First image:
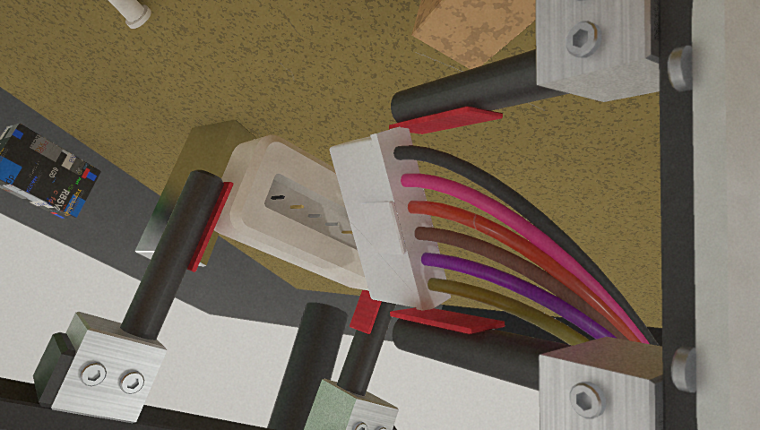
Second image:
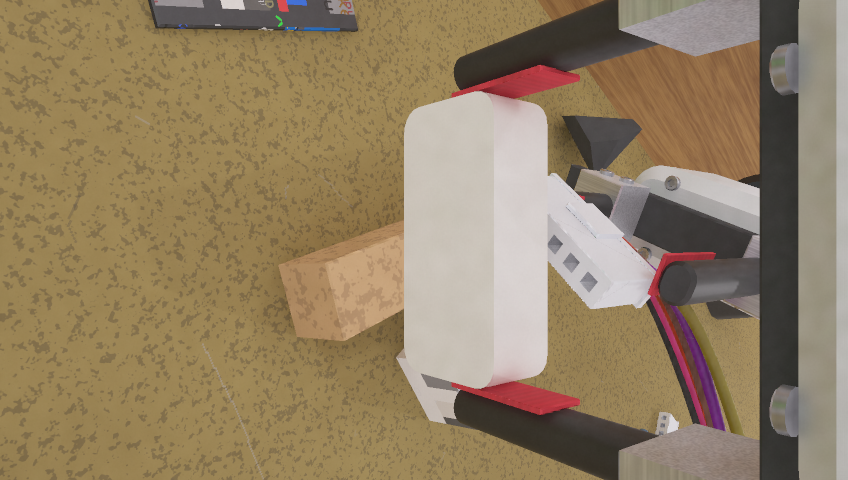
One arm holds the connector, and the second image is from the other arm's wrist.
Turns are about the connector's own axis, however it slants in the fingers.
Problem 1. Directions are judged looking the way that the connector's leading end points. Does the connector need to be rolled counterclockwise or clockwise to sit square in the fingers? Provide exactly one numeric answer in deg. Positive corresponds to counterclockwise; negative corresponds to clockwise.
-18
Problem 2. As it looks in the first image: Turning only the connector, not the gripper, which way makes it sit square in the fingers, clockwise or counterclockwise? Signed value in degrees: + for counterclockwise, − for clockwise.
-18
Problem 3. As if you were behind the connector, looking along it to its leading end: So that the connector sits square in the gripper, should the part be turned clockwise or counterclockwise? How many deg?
Clockwise, 18 deg
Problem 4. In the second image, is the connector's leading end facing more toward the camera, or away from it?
Toward
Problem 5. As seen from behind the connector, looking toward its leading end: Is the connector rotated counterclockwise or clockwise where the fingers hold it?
Counterclockwise
